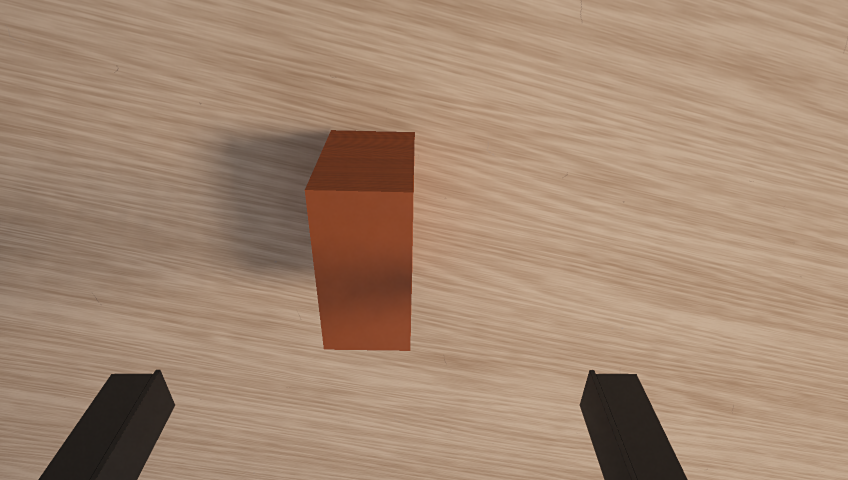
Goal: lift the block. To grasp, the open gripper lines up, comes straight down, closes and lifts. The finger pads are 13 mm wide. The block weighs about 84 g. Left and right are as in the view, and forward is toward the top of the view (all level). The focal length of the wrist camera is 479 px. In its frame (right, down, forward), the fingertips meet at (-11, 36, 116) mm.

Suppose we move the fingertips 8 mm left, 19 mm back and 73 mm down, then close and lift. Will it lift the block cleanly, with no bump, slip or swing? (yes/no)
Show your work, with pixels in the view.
Open fingertips: (244, 269) and (500, 270)
Their height above the table: 19 mm
Way in: clear.
The fingers overlap it by 29 mm from their tips.
Width at the pads: 30 mm
Once gripped, the pads press on it head-on.
Weight: about 84 g
Center of mass: (370, 238), 18 mm horizontally from the middle of where it's gripped
The pads can hold that.
Answer: yes
